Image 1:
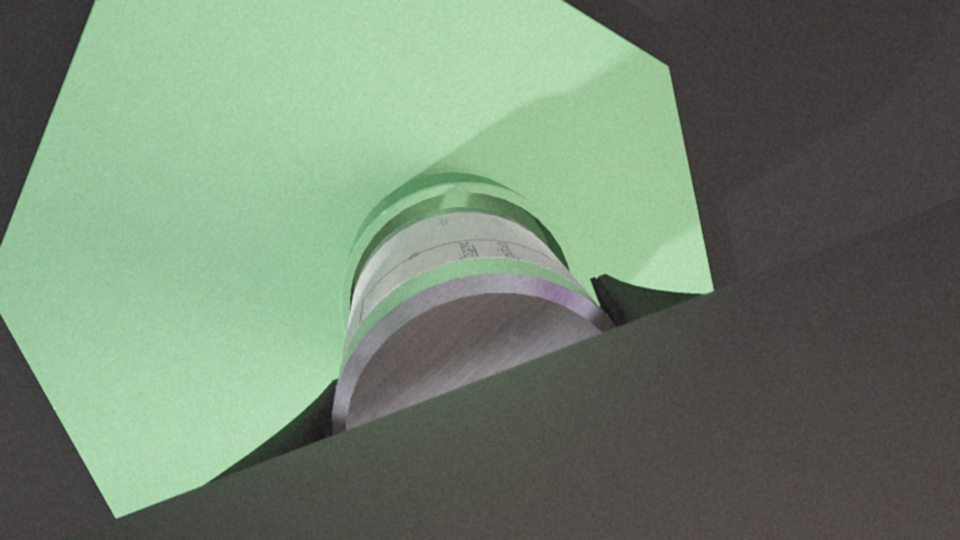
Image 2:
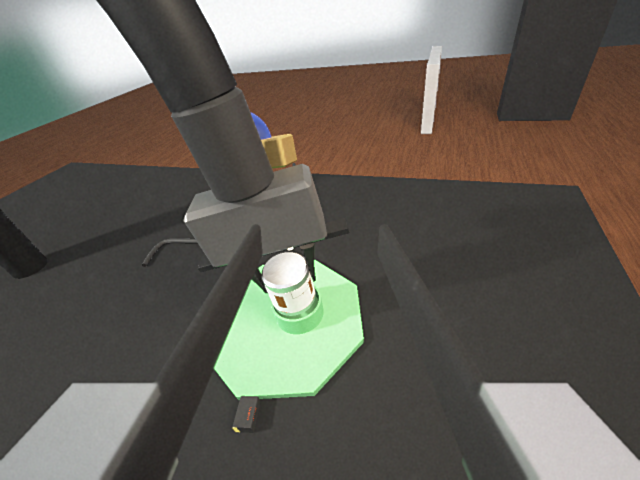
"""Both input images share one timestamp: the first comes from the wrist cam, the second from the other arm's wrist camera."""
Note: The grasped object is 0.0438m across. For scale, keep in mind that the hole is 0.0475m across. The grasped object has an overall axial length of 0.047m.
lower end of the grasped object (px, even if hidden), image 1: (460, 308)
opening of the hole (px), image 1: (464, 304)
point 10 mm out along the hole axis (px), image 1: (470, 319)
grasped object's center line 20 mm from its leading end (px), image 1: (471, 348)
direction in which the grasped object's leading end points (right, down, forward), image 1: [-0.12, -0.31, 0.94]
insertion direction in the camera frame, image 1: [-0.14, -0.25, 0.96]
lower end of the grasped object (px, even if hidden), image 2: (294, 298)
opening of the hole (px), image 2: (296, 299)
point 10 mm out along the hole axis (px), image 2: (294, 293)
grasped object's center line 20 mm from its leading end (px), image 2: (290, 286)
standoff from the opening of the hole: 2.4 mm
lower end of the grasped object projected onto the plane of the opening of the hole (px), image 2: (295, 299)
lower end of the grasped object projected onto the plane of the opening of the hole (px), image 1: (458, 305)
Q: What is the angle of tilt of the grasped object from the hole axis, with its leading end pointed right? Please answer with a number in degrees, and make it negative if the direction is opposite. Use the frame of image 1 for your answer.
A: 2
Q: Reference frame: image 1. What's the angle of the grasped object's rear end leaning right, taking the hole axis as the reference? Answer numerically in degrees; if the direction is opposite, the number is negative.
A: -2
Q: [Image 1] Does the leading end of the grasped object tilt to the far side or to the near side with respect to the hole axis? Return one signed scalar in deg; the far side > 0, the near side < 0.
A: -3
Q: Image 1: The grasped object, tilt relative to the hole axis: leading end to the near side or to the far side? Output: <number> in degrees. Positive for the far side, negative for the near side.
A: -3
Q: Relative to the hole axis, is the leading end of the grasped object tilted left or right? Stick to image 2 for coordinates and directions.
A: right
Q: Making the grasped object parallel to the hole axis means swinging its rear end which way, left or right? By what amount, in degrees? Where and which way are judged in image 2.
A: 2 degrees right
